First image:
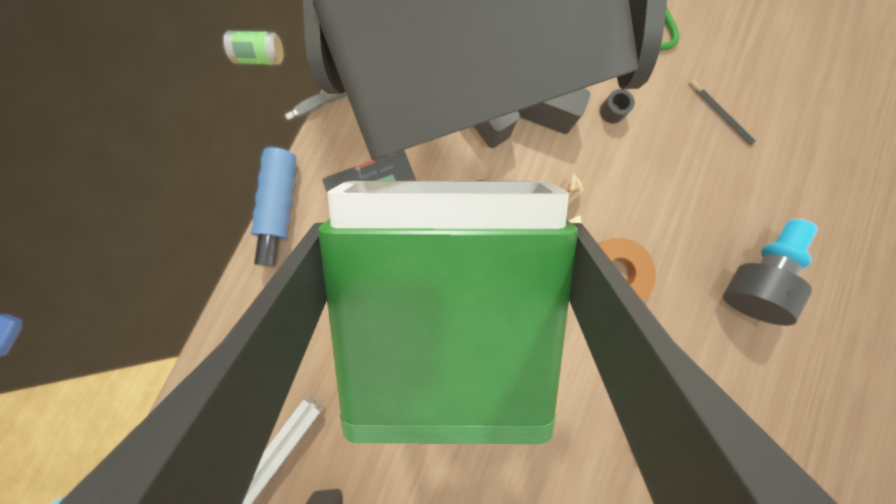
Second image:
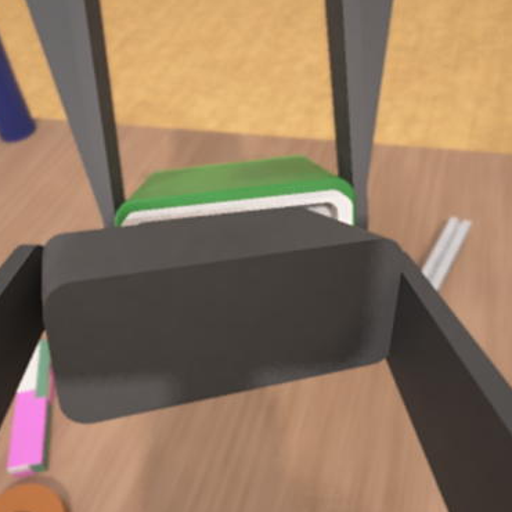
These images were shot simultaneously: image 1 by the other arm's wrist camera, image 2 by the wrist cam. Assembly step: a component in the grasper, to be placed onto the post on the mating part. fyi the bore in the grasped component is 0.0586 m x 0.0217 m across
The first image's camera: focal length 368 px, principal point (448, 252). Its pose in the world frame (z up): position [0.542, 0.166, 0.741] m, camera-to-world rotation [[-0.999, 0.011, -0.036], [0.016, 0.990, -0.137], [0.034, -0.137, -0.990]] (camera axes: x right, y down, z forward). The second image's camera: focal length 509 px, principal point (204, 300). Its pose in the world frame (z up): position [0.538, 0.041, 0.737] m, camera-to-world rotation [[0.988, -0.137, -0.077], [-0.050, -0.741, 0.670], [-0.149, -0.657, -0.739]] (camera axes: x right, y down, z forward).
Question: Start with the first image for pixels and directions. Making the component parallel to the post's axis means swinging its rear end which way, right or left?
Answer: Right

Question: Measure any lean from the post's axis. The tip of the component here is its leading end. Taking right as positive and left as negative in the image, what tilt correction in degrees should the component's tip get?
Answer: -18°

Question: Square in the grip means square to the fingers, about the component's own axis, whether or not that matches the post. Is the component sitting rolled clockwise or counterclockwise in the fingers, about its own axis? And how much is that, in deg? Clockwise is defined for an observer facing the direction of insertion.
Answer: 4 deg counterclockwise

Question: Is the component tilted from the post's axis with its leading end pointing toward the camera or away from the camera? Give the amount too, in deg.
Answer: 0 deg

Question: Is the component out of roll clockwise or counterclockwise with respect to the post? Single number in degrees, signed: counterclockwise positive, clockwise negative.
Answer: -3

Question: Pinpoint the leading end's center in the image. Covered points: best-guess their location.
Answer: (495, 118)

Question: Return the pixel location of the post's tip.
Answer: (448, 187)

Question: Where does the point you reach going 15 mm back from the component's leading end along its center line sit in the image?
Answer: (477, 52)

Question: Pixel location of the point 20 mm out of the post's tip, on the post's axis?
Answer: (448, 103)

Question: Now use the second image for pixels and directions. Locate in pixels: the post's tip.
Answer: (237, 247)

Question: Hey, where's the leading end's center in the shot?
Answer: (188, 271)

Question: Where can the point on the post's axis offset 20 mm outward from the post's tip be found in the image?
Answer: (240, 272)

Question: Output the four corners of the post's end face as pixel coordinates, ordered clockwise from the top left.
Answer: (118, 219), (352, 194), (353, 275), (131, 297)

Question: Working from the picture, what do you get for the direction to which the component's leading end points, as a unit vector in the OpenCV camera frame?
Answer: [-0.29, -0.33, 0.90]

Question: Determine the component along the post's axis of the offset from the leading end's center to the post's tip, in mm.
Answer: 16.7

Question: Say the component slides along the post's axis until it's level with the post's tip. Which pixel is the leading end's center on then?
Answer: (192, 251)

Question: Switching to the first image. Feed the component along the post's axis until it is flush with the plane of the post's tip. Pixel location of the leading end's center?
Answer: (492, 187)
